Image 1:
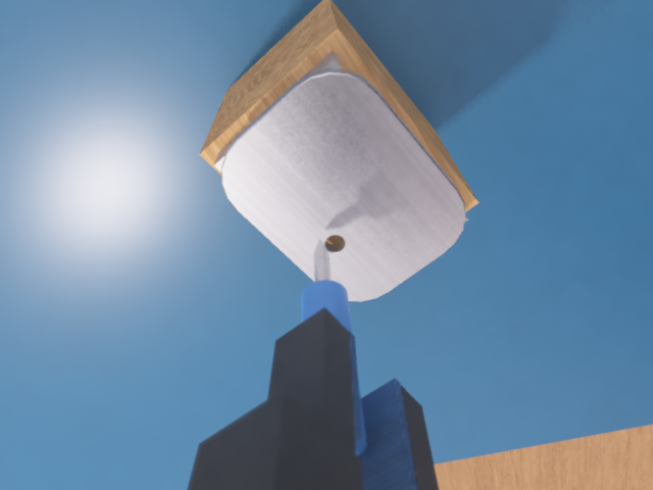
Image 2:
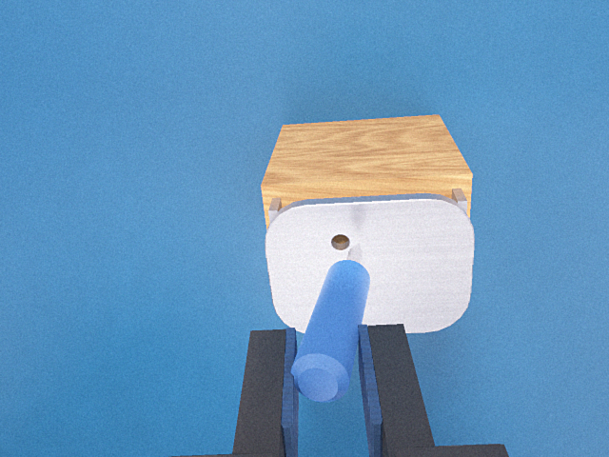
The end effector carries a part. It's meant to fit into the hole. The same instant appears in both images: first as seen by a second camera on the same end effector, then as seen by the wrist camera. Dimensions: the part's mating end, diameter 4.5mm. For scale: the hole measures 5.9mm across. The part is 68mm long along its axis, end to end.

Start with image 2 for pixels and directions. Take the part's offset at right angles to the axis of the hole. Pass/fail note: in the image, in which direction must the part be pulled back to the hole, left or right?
Left
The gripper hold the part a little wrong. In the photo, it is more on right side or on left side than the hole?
Right side
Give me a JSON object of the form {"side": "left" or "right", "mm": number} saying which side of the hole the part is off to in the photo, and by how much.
{"side": "right", "mm": 5.7}
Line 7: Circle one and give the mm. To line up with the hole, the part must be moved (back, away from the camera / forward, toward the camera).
Back, away from the camera, 1.4 mm
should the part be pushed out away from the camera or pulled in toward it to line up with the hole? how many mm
pushed out away from the camera, 1.4 mm
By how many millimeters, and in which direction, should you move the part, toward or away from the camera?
1.4 mm away from the camera
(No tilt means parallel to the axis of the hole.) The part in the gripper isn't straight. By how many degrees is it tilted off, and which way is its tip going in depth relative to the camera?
5°, tip away from the camera
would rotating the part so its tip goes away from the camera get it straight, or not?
no
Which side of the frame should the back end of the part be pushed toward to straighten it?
Right
